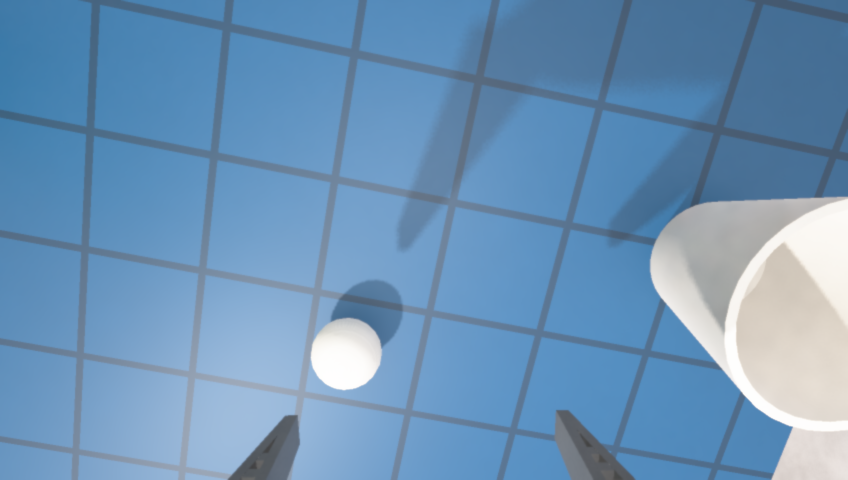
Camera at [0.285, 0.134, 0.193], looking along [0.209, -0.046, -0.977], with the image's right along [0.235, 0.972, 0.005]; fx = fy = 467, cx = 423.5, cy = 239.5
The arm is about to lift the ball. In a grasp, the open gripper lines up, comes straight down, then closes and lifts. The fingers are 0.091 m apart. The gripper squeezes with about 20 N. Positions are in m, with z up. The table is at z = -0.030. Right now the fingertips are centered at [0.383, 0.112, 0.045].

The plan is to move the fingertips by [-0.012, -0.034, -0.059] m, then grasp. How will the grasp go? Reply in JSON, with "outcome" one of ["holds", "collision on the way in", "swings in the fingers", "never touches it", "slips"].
{"outcome": "holds"}
